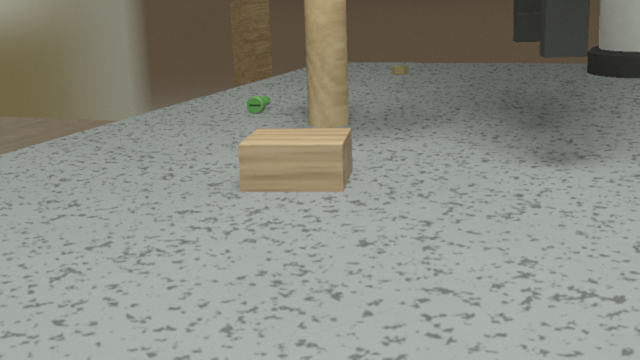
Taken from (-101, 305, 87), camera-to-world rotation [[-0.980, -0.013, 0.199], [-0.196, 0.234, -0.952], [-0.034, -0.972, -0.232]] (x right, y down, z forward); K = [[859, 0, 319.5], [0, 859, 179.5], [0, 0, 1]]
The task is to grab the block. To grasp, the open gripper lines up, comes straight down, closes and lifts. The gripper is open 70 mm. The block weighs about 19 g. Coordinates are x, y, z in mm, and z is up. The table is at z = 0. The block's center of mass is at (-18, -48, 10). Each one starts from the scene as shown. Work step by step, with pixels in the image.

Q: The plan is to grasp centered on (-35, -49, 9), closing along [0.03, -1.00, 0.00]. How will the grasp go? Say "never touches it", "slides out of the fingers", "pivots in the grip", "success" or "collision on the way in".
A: Open fingertips: (325, 180) and (348, 145)
Their height above the table: 9 mm
Way in: clear.
The fingers overlap it by 11 mm from their tips.
Width at the pads: 38 mm
Once gripped, the pads press on it head-on.
Weight: about 19 g
Center of mass: (298, 158), 18 mm horizontally from the middle of where it's gripped
The pads can hold that.
Answer: success

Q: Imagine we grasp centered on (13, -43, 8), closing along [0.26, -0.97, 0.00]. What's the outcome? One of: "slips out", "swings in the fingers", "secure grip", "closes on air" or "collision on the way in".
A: Open fingertips: (229, 149) and (223, 184)
Their height above the table: 8 mm
Way in: clear.
The fingers overlap it by 12 mm from their tips.
They meet a corner or a slope.
That's too steep for friction to hold.
Answer: slips out

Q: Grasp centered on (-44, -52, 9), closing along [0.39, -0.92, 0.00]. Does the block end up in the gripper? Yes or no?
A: Open fingertips: (340, 145) and (380, 177)
Their height above the table: 9 mm
Way in: clear.
The fingers overlap it by 11 mm from their tips.
They meet a corner or a slope.
That's too steep for friction to hold.
Answer: No
